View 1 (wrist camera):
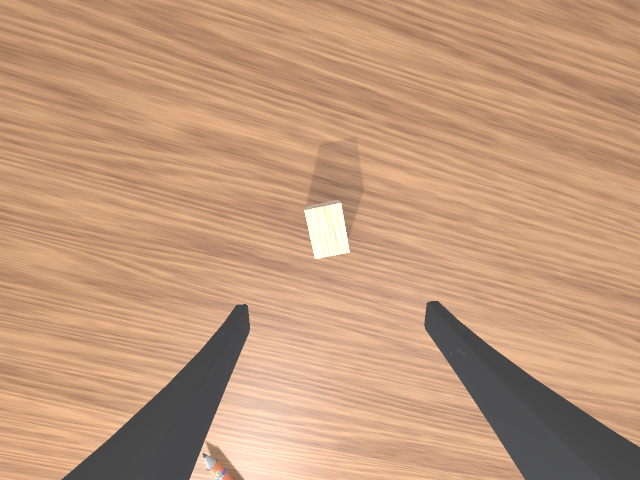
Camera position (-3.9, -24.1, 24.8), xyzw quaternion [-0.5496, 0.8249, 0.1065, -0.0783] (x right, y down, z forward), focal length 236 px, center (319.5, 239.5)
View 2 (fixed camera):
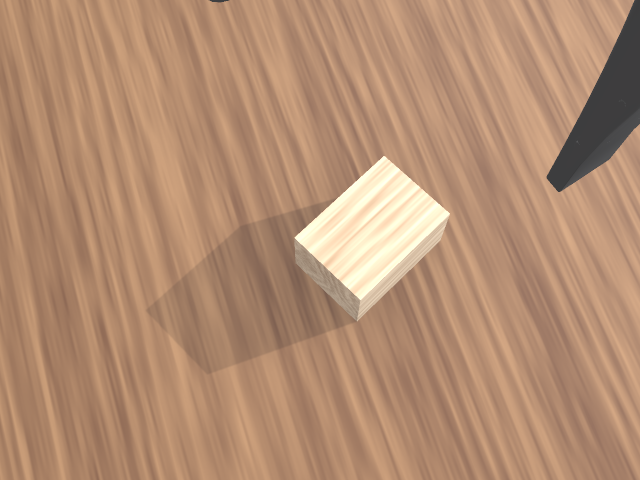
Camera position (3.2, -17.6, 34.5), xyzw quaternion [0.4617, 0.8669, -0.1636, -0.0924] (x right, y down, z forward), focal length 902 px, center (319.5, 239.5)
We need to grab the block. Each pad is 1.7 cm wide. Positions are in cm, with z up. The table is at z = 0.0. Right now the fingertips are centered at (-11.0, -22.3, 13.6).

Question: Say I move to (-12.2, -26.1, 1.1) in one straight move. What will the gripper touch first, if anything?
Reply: The block

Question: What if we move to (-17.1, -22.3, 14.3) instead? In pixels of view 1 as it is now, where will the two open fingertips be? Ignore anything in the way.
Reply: (294, 411) and (460, 407)

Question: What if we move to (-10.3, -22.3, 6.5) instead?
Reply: (269, 260) and (385, 258)

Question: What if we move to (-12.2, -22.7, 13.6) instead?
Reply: (266, 331) and (439, 328)

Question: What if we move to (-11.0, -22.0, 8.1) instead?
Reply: (266, 276) and (390, 274)

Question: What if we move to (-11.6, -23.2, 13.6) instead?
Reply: (269, 320) and (444, 317)

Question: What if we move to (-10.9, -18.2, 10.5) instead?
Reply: (207, 310) and (347, 307)

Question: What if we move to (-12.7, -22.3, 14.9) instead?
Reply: (257, 358) and (445, 355)

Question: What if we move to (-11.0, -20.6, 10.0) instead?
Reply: (241, 295) and (379, 293)
